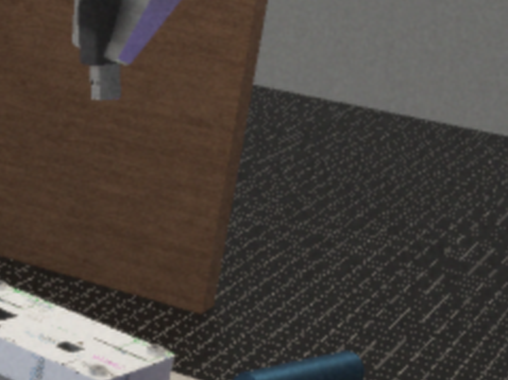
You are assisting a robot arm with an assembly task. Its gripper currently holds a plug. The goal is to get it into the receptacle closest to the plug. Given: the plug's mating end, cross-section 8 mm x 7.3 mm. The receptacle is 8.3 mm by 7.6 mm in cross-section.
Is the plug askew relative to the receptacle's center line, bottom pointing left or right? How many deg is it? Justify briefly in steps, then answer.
Bottom at (105, 98)
30 mm back along its center line: (101, 8)
If it were straight, that would be at (118, 9)
The difference has a component of 17.3 px left
At about 3.06 px/mm, that's 17.3 / 3.06 = 5.7 mm
Its top leans asin(5.7 / 30) = 11° that way, so its bottom points right
So: Right, 11 deg
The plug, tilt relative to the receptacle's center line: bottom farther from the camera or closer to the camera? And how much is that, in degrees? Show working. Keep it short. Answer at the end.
If it were straight, the plug would be seen about 78° from end-on
It's seen about 81° from end-on
Its top leans 81 - 78 = 3° farther from the camera, so its bottom points closer to the camera
So: Closer, 3 deg
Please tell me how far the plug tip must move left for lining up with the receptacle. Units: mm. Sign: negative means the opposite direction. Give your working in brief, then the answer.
Bottom at (105, 98), receptacle at (69, 347)
Gap along the axis ≈ 90.8 mm
Pushed straight in, it lands at (69, 347)
Its miss has a component of 0.0 px right
Scale that way ≈ 2.86 px/mm
Offset = 0.0 / 2.86 = 0.0 mm
So: 0.0
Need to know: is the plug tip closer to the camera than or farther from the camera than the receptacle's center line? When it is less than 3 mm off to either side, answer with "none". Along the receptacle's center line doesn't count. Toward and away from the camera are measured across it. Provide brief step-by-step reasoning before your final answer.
Bottom at (105, 98), receptacle at (69, 347)
Gap along the axis ≈ 90.8 mm
Pushed straight in, it lands at (69, 347)
Its miss has a component of 0.0 px closer to the camera
Scale that way ≈ 1.03 px/mm
Offset = 0.0 / 1.03 = 0.0 mm
So: none
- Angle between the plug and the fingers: 24 deg
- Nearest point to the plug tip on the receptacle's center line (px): (105, 98)
